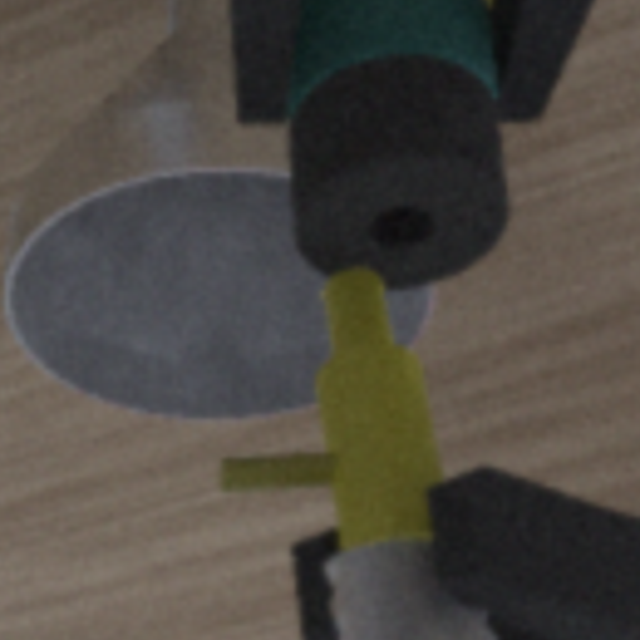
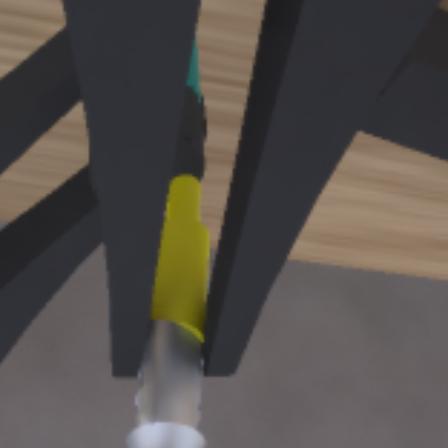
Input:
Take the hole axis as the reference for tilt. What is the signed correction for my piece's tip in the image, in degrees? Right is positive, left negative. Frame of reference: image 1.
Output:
5°
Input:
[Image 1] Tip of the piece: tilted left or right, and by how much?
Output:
Left by 5°
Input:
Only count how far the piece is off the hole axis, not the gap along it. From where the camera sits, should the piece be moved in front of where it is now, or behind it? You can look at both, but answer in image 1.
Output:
in front
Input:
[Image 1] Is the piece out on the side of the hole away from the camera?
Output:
Yes
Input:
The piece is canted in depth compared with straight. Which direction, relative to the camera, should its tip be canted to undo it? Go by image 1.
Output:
Toward the camera
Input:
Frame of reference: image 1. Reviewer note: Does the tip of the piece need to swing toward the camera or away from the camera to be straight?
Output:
The tip needs to swing 4° toward the camera.
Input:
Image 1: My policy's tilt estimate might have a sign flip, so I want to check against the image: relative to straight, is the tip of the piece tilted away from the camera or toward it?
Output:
The tip is tilted away from the camera.
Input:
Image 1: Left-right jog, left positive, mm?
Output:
-4.2 mm
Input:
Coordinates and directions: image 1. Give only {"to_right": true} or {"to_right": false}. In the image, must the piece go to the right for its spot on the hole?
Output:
{"to_right": true}
